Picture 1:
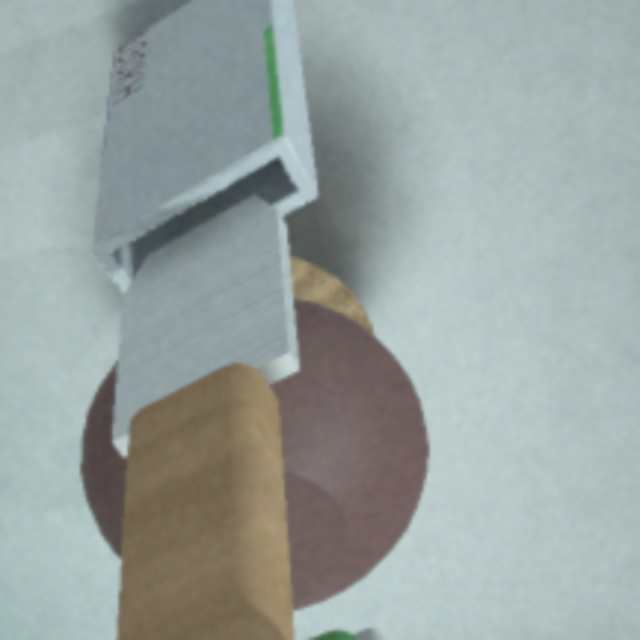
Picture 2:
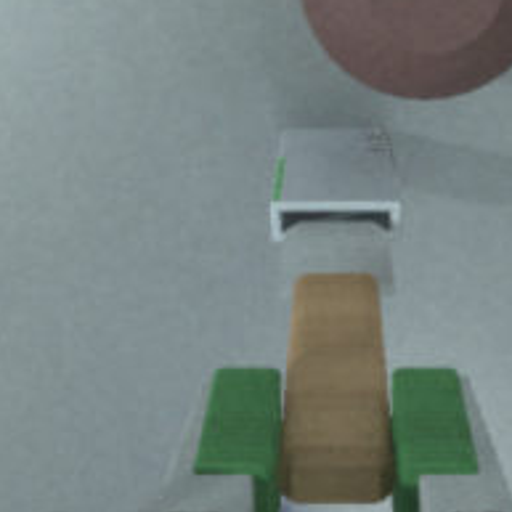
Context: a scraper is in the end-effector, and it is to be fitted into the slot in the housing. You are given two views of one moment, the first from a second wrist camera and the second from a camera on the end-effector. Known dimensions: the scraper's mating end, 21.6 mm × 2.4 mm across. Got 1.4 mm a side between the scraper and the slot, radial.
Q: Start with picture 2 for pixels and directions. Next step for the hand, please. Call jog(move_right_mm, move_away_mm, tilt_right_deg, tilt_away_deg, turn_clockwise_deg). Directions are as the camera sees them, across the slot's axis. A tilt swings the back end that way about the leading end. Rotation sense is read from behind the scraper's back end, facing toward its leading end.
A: jog(0.0, 0.0, 0, 0, 0)
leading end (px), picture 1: (202, 229)
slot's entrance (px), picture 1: (202, 223)
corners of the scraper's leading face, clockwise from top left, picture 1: (148, 254), (254, 194), (259, 202), (153, 262)
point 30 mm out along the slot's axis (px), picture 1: (203, 357)
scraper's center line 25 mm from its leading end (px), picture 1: (203, 339)
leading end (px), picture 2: (336, 224)
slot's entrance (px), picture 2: (336, 221)
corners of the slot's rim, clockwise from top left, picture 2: (280, 210), (392, 210), (392, 233), (280, 233)
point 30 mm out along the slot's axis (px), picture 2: (336, 272)
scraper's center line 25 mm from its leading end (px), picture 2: (336, 266)
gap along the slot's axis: 1.4 mm
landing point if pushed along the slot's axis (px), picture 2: (336, 221)
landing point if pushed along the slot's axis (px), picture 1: (202, 223)
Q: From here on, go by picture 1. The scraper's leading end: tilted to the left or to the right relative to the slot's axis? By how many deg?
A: 0°
